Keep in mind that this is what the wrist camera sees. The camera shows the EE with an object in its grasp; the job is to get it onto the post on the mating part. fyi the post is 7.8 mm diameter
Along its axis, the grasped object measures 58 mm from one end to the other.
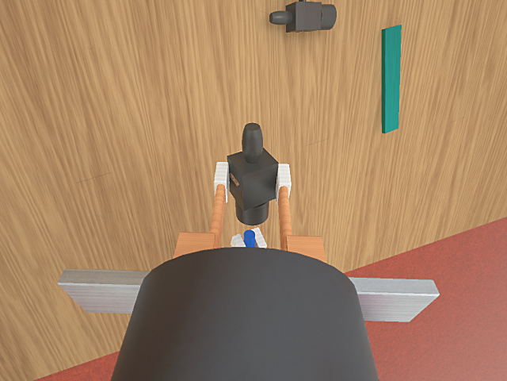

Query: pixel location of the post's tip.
(249, 234)

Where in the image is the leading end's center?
(252, 213)

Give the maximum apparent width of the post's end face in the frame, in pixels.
12

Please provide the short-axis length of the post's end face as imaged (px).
10

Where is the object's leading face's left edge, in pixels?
(235, 213)

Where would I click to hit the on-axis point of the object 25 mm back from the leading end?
(252, 181)

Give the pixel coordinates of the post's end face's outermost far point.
(249, 229)

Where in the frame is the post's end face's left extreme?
(243, 234)

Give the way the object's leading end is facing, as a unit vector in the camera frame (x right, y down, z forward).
[0.00, 0.73, 0.68]

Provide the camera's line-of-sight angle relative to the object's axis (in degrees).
42

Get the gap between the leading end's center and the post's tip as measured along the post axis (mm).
24.0

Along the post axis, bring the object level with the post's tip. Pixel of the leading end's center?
(251, 236)

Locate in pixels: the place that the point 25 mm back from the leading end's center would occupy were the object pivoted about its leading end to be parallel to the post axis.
(253, 182)

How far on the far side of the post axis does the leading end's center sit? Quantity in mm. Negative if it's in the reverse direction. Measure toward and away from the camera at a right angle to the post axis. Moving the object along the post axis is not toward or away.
-1.9

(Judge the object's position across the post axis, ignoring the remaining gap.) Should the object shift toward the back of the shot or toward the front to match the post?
Toward the back

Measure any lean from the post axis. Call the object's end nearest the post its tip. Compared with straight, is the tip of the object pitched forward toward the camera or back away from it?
The tip is pitched forward toward the camera.
